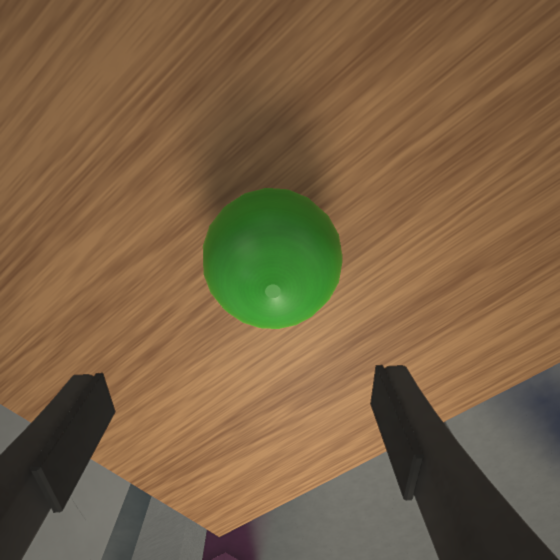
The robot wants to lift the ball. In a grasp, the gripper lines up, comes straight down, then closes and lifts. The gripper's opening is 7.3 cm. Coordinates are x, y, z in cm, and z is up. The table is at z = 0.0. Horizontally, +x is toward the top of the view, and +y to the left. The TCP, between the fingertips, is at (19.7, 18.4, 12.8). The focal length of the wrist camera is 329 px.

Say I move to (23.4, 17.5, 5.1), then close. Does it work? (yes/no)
no

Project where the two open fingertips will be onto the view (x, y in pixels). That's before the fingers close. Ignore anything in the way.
(188, 199) and (353, 196)
